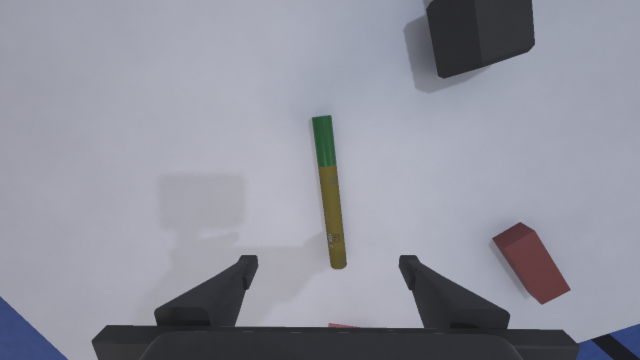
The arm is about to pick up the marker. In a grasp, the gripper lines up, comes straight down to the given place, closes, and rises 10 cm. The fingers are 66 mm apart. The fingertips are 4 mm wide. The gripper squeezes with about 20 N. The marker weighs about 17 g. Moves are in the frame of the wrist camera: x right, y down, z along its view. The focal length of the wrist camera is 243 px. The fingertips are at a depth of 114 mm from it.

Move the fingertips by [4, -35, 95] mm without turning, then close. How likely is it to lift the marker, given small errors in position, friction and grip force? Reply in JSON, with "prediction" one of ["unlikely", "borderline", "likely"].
{"prediction": "borderline"}

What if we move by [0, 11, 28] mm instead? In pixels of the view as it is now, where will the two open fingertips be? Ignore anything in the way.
[270, 264] and [383, 265]

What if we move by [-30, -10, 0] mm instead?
[194, 240] and [333, 240]

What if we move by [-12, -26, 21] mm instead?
[246, 201] and [364, 201]

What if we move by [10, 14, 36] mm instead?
[289, 264] and [396, 264]
